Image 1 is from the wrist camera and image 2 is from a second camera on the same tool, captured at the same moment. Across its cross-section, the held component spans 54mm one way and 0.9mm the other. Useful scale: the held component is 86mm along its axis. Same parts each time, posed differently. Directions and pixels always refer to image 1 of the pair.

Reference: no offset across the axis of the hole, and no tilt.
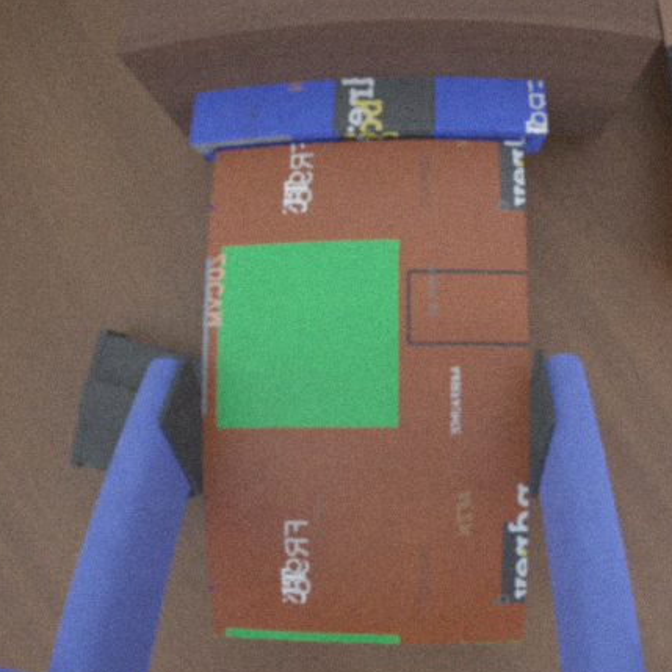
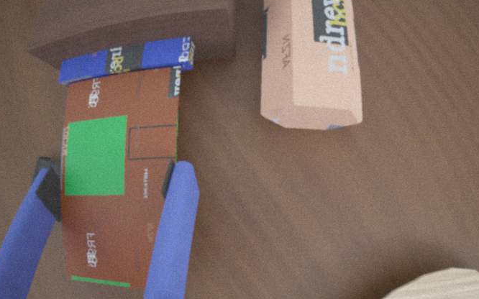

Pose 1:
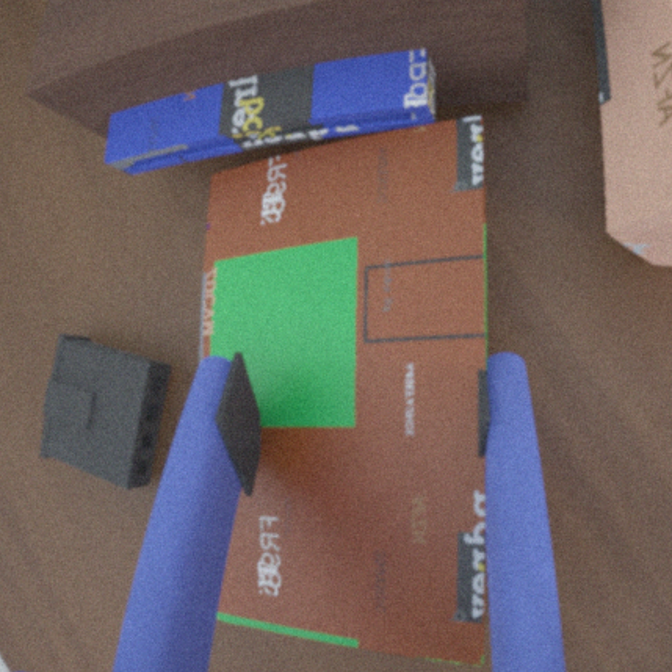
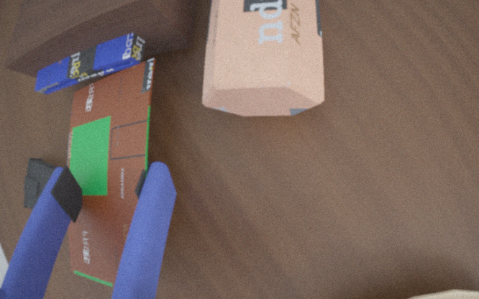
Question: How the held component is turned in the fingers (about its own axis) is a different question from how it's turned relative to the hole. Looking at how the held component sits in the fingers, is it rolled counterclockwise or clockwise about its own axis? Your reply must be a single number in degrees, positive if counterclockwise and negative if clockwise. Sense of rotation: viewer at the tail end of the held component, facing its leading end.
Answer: 21
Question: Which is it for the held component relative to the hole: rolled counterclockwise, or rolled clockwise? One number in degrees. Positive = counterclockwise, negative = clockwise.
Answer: 10
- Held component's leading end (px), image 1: (331, 143)
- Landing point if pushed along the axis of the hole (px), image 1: (331, 140)
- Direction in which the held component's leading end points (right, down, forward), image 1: [0.00, -1.00, -0.02]
